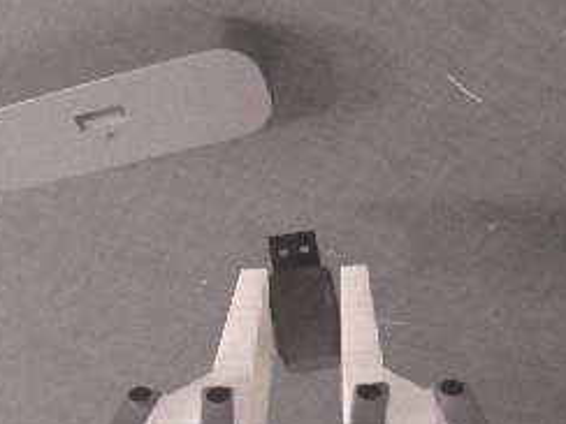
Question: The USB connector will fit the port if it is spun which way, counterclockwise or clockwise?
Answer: counterclockwise
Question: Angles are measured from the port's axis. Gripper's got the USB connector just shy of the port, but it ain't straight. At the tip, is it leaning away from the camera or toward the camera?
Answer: Toward
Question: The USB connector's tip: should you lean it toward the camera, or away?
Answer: away
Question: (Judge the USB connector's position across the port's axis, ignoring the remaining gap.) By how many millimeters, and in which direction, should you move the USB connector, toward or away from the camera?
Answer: 29.2 mm toward the camera
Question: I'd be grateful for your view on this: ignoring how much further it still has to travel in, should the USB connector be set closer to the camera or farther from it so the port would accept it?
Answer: closer
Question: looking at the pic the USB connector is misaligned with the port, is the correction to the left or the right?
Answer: to the left
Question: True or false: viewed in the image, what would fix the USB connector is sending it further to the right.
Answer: False
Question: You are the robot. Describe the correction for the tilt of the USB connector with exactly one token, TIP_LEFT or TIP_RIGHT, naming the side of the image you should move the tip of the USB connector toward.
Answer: TIP_RIGHT
